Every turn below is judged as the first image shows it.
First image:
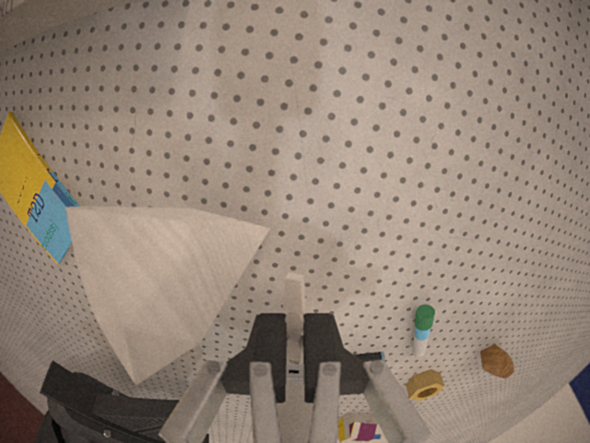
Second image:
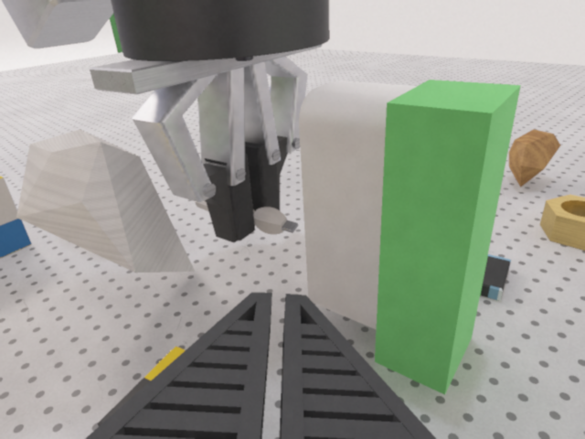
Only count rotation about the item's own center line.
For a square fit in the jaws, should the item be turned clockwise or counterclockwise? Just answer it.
counterclockwise
